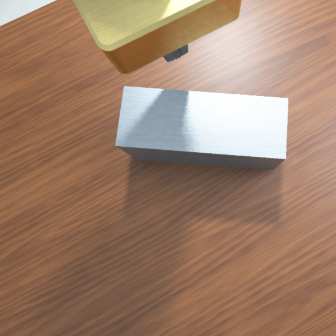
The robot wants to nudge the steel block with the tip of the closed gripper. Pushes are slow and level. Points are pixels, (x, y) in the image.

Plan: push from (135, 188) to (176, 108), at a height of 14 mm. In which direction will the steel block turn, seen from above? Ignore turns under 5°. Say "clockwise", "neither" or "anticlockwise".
clockwise
